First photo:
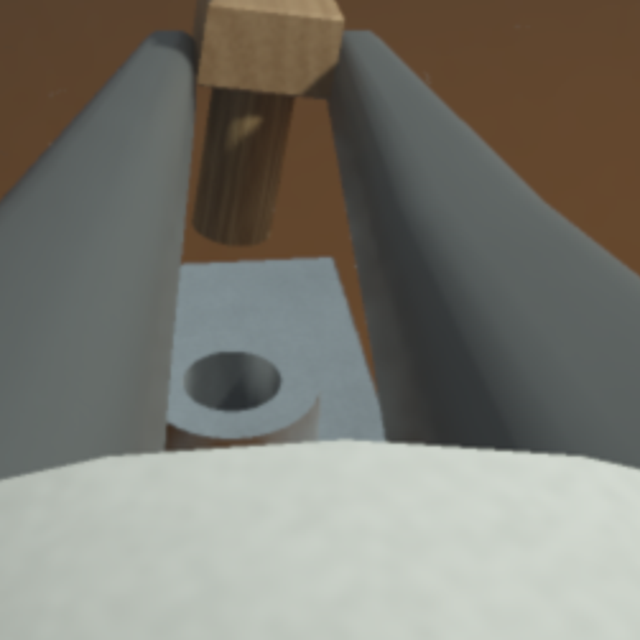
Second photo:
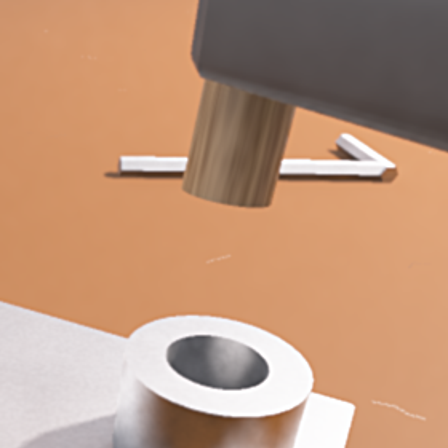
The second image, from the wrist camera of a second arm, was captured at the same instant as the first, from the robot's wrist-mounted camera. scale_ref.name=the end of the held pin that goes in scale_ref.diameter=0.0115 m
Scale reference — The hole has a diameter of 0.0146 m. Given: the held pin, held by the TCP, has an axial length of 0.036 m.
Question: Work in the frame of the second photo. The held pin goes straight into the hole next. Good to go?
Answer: No. Tilt the held pin's back end 2.3 degrees to the left and 8.2 degrees nearer to the camera, pivoting on its bottom. Move the held pin 3.1 mm to the right. Then guide it straight in.
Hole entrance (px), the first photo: (232, 380)
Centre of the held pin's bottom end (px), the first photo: (231, 225)
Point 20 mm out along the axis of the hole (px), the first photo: (231, 261)
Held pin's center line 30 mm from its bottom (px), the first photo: (263, 29)
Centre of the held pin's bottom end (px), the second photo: (225, 195)
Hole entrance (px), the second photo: (217, 361)
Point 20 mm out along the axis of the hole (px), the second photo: (244, 230)
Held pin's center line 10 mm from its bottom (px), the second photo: (244, 116)
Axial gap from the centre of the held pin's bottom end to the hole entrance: 24.0 mm
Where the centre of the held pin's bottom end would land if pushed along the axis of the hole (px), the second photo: (195, 353)
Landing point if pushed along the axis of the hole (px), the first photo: (231, 367)
